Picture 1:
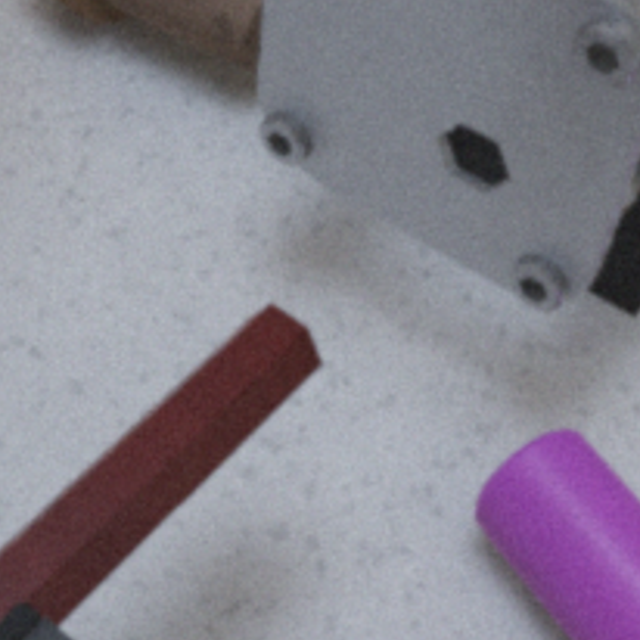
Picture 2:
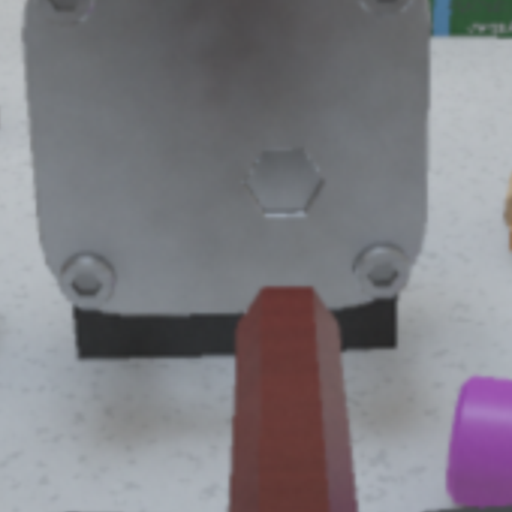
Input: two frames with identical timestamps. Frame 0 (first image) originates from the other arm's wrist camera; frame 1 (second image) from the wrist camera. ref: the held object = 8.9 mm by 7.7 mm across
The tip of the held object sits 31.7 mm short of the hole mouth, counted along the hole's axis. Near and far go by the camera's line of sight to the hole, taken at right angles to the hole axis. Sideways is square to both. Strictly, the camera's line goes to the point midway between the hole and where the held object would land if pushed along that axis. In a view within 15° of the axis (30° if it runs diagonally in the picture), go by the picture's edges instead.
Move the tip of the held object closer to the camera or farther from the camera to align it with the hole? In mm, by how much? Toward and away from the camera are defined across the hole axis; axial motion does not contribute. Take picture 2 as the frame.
Closer, 0.5 mm

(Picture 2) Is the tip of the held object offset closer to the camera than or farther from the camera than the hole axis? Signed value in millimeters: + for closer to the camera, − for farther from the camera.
-0.5

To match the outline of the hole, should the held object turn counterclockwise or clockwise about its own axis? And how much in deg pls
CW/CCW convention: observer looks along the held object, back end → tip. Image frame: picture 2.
0 degrees

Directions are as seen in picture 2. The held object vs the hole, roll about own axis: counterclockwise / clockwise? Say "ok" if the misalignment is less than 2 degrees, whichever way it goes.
ok

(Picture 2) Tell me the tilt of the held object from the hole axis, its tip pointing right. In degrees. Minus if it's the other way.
3

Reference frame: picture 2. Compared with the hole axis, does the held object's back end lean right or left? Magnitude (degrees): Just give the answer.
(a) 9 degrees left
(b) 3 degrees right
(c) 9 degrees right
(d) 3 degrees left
d
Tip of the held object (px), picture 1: [287, 338]
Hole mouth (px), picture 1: [472, 159]
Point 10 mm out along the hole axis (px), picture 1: [422, 213]
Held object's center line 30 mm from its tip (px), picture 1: [68, 549]
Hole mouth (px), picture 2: [284, 182]
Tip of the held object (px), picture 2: [287, 324]
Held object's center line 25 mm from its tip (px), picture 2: [292, 499]
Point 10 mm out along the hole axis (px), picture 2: [289, 218]
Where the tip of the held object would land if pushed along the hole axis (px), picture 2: [270, 188]
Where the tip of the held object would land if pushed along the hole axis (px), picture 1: [458, 157]

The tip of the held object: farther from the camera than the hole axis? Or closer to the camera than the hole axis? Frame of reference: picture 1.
Farther
